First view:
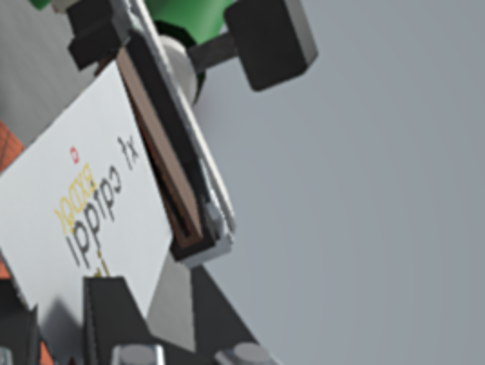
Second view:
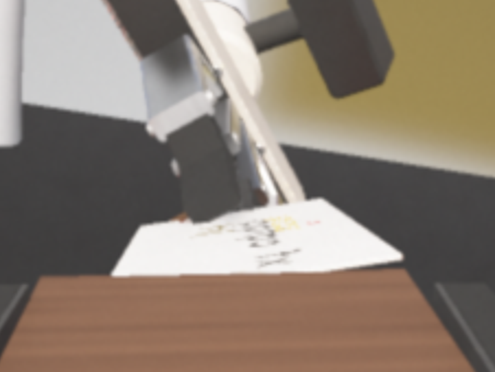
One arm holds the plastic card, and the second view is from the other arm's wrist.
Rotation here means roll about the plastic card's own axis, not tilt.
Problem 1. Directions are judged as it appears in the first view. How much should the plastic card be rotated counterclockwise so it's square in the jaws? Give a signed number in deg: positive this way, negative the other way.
-22.3
